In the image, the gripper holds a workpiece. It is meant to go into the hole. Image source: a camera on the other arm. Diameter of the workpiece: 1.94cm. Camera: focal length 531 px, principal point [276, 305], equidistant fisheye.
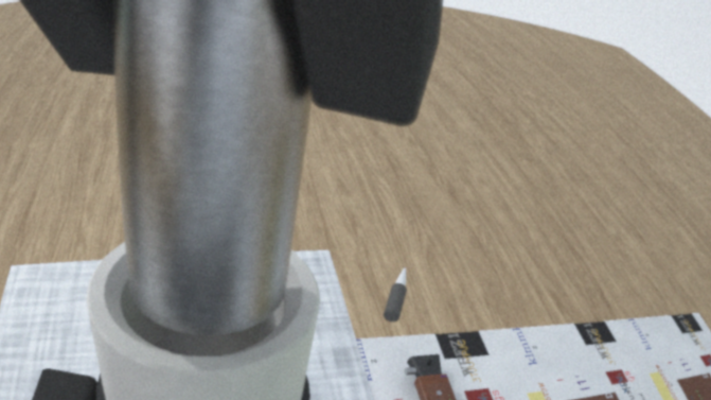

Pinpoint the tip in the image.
[207, 292]
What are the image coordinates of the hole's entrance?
[203, 284]
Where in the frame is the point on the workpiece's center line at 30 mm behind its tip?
[216, 53]
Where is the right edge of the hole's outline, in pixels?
[287, 285]
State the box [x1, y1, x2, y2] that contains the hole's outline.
[119, 236, 287, 344]
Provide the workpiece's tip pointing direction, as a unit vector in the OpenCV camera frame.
[-0.10, 0.75, 0.66]
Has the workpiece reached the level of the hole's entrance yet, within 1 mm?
Yes
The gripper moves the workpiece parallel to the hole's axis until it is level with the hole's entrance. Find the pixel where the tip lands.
[207, 294]
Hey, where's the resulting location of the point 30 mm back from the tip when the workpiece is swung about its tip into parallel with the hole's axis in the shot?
[216, 53]
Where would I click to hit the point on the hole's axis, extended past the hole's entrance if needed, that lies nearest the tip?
[203, 281]
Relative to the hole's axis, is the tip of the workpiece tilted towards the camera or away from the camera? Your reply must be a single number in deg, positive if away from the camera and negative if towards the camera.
0
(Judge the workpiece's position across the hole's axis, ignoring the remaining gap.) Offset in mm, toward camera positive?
2.1 mm
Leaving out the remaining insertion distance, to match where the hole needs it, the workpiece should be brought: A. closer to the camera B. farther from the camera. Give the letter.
B
